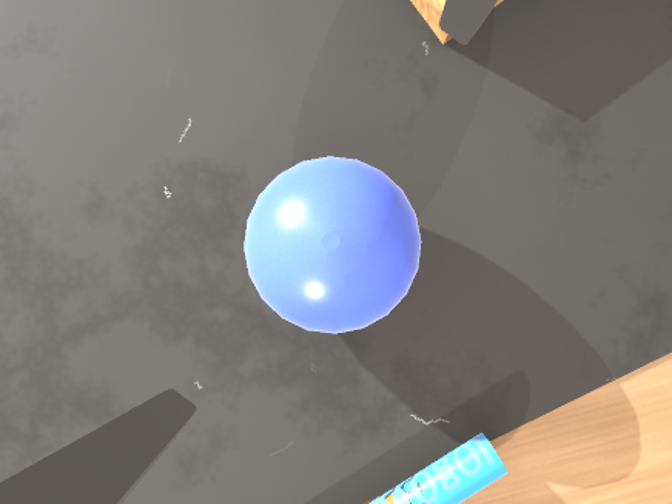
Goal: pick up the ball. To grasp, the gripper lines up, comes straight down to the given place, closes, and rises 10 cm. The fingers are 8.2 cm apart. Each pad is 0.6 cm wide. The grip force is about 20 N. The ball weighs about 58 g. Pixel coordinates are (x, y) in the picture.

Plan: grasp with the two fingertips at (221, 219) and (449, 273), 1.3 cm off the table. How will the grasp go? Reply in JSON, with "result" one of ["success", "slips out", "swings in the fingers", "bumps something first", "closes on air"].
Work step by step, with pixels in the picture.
Way in: clear.
The fingers overlap it by 4.4 cm from their tips.
Width at the pads: 5.6 cm
Once gripped, the pads press on it head-on.
Weight: about 58 g
Center of mass: (332, 244), 0.2 cm horizontally from the middle of where it's gripped
The pads can hold that.
Answer: {"result": "success"}
